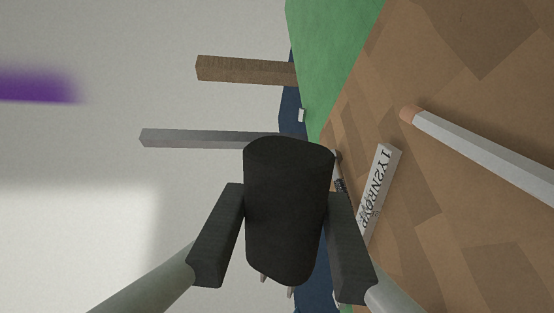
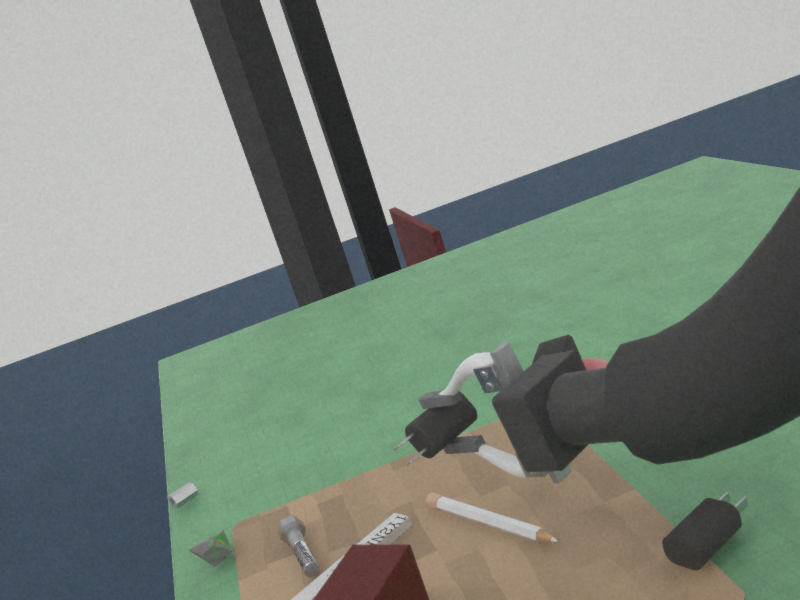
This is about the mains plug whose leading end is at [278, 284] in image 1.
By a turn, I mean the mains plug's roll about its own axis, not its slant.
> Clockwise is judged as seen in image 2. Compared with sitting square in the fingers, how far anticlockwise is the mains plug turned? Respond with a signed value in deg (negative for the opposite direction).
23.9
